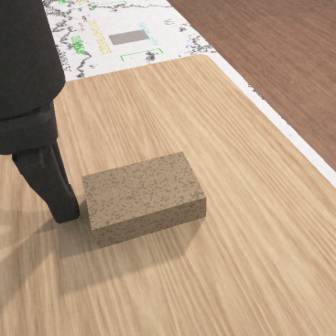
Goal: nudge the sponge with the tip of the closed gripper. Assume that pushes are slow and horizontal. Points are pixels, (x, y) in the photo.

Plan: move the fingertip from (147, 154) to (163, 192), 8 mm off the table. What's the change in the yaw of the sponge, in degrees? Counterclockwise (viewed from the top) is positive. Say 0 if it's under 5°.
-24
